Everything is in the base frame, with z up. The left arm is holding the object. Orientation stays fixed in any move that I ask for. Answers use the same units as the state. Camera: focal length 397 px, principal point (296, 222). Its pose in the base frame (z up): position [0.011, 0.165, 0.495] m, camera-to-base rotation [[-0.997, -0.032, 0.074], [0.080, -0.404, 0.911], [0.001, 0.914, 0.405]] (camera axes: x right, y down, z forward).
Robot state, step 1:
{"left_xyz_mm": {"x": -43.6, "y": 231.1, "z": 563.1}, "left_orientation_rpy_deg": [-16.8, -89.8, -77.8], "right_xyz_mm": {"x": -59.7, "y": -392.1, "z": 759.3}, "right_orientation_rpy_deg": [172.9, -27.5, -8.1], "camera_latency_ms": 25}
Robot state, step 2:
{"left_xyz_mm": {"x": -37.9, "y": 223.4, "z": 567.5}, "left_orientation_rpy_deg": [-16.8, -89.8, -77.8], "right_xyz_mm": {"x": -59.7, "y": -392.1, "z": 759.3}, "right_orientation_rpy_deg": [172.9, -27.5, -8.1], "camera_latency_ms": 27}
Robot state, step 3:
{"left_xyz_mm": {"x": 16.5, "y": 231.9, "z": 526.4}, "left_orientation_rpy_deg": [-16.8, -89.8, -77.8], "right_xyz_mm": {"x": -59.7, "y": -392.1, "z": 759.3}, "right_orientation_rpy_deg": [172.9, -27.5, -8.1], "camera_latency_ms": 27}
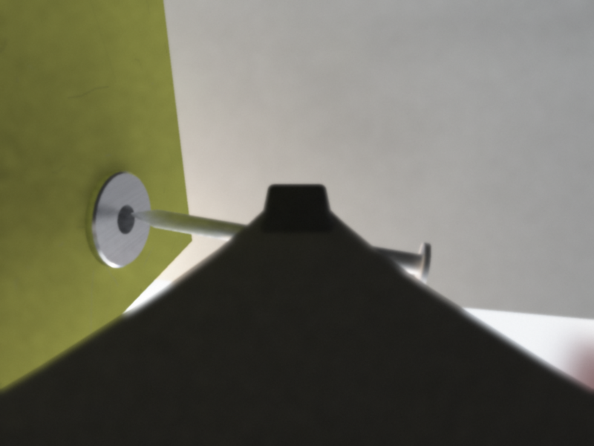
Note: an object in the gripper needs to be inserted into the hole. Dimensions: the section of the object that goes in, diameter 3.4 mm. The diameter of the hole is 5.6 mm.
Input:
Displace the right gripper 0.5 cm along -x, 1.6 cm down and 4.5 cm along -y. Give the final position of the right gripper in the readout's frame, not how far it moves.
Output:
{"x": -64.7, "y": -437.1, "z": 743.3}

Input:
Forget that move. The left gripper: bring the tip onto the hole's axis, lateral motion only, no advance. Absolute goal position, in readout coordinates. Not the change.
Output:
{"x": 16.5, "y": 231.8, "z": 527.6}

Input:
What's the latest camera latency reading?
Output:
27 ms
